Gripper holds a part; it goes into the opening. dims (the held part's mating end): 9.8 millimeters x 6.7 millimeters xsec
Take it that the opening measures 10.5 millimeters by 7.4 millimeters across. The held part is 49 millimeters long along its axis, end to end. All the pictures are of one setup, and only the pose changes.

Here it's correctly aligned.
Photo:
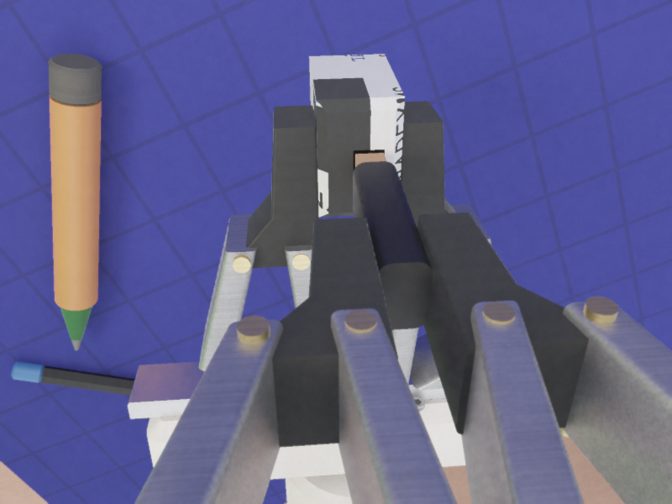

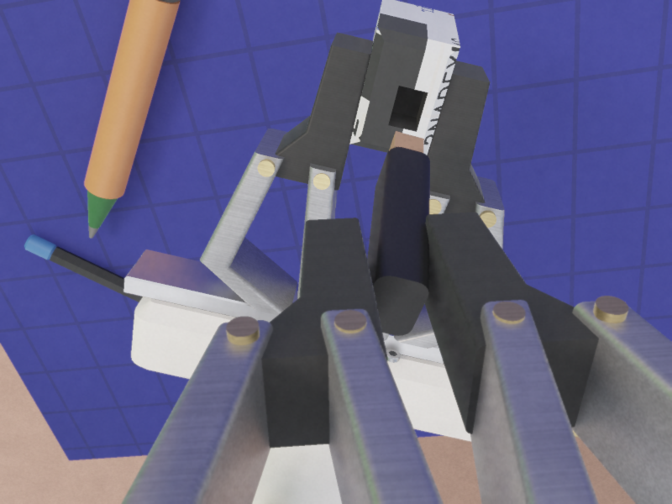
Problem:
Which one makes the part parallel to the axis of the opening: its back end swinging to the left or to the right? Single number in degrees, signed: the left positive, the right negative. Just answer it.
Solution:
-1
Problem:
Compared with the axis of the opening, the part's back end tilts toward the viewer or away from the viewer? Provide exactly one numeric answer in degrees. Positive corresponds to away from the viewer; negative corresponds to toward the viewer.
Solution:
10
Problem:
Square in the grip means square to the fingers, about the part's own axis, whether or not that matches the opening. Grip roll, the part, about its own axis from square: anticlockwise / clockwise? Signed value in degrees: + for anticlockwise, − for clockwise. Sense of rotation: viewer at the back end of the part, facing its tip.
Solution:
-13
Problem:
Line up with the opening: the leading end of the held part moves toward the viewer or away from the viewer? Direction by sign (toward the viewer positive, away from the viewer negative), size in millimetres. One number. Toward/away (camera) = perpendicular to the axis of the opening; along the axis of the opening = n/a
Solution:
4

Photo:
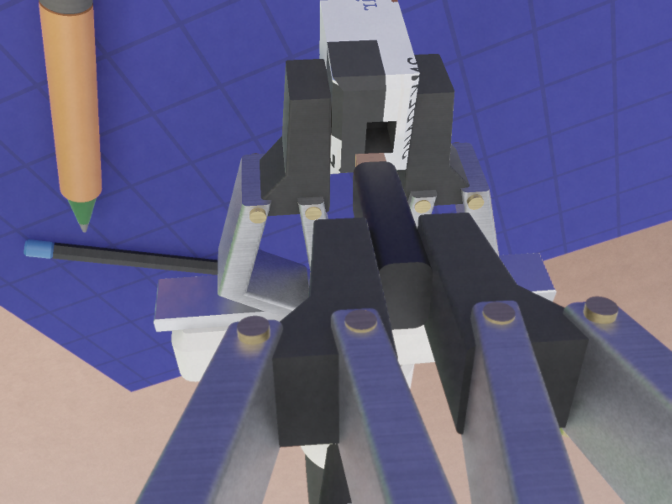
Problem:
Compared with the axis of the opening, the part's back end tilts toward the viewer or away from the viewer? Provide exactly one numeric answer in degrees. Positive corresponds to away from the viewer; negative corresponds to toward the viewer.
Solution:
-18
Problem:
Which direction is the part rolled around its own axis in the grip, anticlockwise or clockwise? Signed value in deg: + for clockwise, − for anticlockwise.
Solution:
0

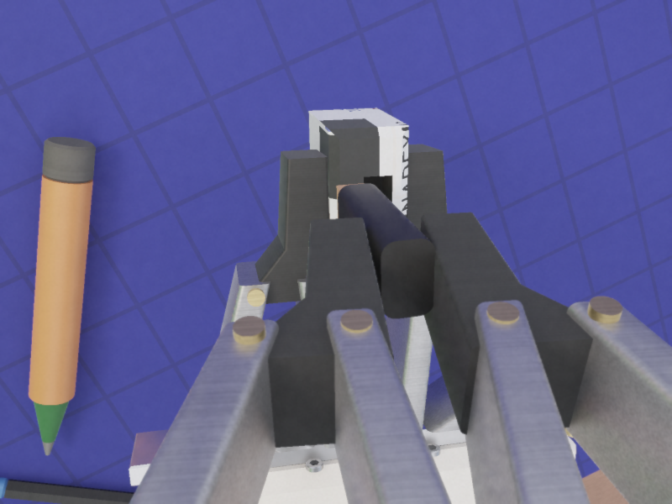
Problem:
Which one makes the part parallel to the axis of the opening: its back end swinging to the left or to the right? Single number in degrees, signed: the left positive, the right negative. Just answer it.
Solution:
0
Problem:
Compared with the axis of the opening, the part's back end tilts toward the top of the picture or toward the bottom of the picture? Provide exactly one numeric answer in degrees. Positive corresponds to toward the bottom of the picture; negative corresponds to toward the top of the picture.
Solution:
0
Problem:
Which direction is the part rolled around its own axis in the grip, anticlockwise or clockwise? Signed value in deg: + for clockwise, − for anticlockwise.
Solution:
-1
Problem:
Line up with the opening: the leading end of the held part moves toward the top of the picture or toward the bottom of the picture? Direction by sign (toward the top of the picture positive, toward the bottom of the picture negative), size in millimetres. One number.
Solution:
0

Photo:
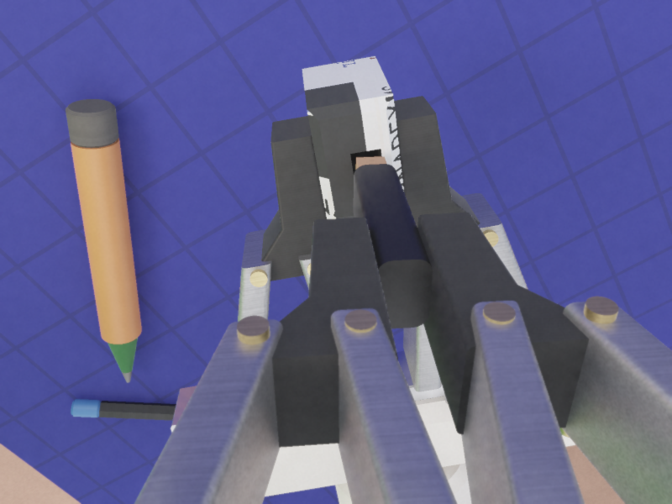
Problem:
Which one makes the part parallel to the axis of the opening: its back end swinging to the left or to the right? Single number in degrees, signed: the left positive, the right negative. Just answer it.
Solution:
0
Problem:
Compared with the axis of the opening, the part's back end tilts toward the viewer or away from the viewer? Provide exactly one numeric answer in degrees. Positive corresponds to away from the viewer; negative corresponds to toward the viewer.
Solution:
0
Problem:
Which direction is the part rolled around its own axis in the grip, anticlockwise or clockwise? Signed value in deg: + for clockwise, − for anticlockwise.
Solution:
0
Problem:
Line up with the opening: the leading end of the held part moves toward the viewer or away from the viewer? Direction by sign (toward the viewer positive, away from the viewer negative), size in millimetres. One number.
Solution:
0

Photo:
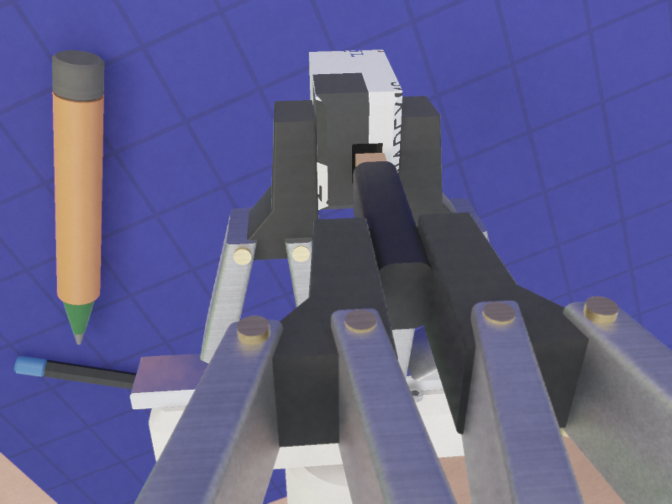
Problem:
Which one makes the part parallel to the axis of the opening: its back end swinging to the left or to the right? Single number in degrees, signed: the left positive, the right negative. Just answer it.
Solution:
0
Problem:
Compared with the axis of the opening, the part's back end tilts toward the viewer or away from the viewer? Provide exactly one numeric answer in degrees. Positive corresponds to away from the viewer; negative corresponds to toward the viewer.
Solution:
0
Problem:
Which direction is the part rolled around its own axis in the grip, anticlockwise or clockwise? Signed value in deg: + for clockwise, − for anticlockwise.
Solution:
0
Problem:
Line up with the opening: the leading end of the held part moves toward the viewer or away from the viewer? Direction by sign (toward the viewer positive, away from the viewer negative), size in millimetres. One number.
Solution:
0
